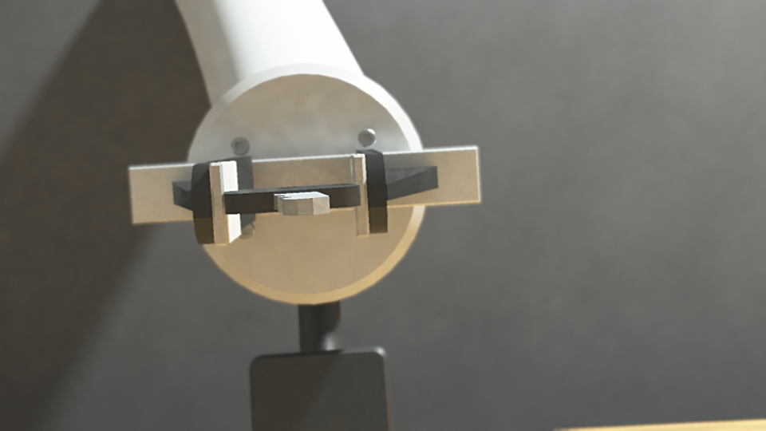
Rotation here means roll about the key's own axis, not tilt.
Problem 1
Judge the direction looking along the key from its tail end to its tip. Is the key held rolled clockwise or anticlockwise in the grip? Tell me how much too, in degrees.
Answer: 0 degrees
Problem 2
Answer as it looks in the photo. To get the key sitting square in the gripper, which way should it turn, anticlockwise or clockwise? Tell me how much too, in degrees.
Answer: 0 degrees
